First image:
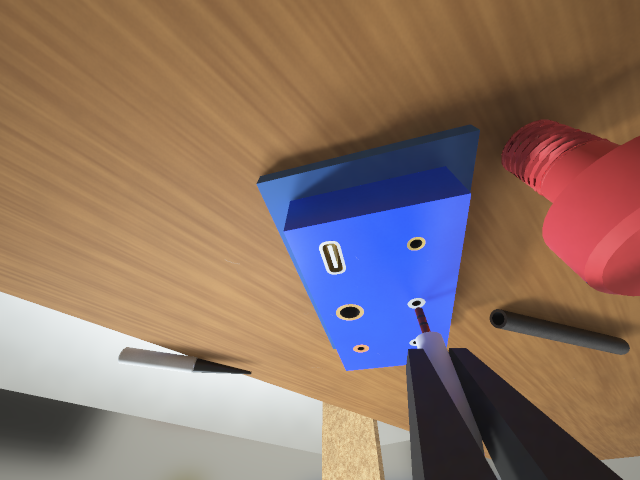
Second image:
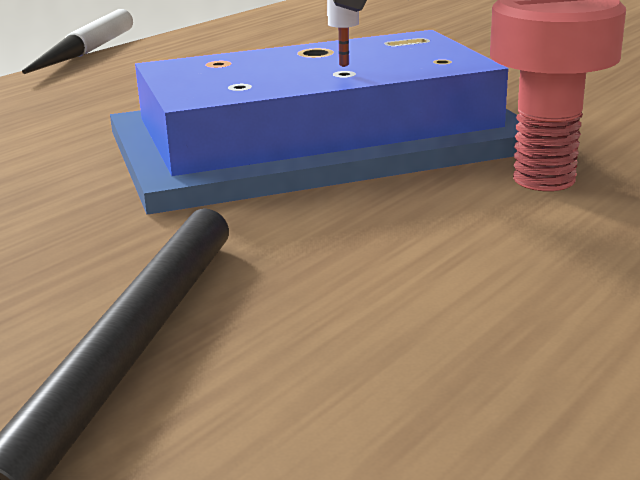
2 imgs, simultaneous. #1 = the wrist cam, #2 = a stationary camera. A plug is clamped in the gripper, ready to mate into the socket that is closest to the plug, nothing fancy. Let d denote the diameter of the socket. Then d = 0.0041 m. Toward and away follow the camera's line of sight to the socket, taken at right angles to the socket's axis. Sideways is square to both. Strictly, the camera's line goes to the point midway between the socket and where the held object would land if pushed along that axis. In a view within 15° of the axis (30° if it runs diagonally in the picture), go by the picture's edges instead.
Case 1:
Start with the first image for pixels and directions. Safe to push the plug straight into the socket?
Yes. It's lined up and straight, so slide it straight in.
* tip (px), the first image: (418,308)
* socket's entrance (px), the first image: (416,303)
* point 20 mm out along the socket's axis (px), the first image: (431,345)
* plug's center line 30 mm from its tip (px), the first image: (443,381)
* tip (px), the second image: (344,65)
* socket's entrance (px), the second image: (344,74)
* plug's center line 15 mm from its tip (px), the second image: (343,20)
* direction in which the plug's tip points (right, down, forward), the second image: [0.03, 0.90, 0.44]
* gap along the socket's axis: 3 mm
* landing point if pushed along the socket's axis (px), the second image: (344,74)
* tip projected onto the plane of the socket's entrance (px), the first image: (416,303)
